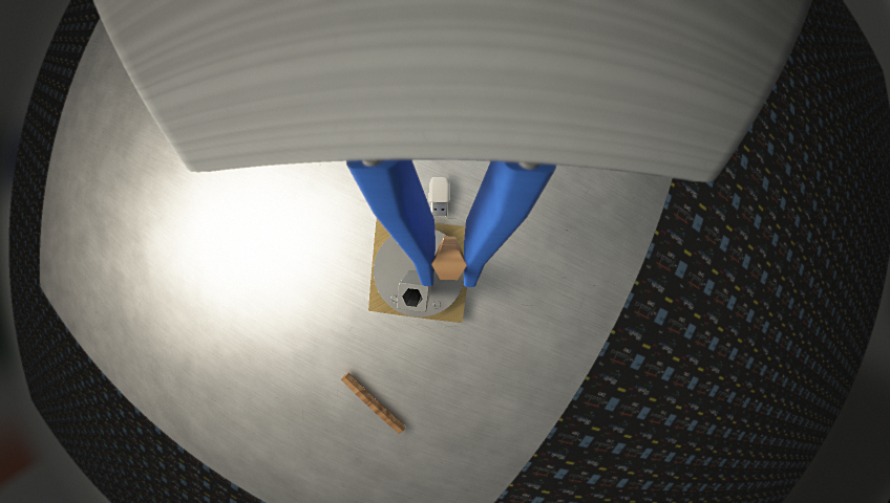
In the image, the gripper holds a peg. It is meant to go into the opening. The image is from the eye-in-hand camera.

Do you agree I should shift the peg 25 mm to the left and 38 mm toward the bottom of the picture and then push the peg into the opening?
No. Turn the peg 5° clockwise, as seen from its back end. Then make that move, and guide it straight in.
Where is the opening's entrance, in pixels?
(412, 297)
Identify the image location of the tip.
(449, 244)
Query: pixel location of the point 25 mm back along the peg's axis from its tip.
(449, 248)
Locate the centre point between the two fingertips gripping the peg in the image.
(449, 263)
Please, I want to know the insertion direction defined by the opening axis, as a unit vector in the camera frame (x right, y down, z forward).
[0.05, -0.10, 0.99]
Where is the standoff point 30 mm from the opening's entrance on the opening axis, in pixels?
(406, 310)
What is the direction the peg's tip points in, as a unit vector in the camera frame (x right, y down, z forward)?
[0.05, -0.10, 0.99]
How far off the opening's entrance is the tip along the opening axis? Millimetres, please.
Can't tell exactly from this far: probably 12 to 35 mm. A closer look would settle it.
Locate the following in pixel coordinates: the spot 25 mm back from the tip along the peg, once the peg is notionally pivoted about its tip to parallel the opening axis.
(449, 248)
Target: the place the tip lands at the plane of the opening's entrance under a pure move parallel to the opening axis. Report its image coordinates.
(449, 242)
